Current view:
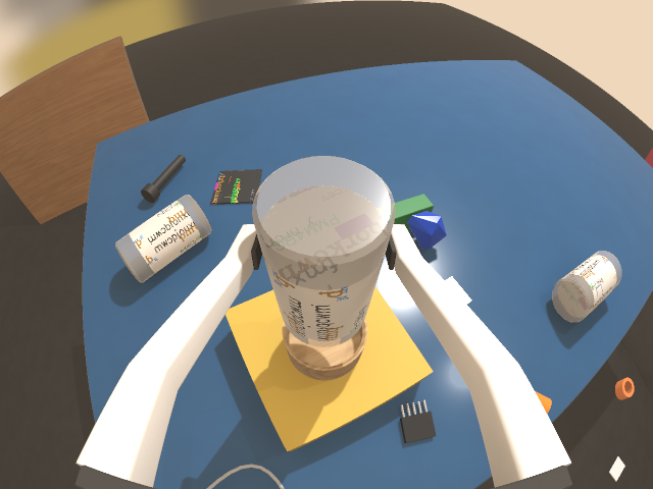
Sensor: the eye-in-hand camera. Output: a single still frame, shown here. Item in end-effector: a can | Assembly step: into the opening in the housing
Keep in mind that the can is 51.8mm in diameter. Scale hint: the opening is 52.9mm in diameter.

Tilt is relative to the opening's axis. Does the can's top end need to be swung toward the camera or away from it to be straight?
The top end needs to be swung away from the camera.

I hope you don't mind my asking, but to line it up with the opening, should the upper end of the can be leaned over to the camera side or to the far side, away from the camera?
Far side

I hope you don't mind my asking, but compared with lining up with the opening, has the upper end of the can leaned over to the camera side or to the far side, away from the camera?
Camera side

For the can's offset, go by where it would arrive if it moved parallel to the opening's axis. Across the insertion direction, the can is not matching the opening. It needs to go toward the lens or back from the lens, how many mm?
Toward the lens, 2.7 mm.

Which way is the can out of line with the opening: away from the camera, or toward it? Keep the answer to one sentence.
It is out of line away from the camera.
